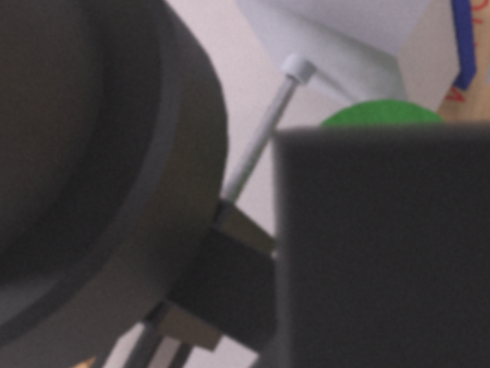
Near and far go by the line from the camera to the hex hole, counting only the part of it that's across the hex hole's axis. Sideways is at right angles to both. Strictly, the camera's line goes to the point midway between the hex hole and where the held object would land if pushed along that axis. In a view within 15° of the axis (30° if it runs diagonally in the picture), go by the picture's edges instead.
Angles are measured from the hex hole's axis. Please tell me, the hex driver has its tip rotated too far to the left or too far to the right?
Too far to the left.
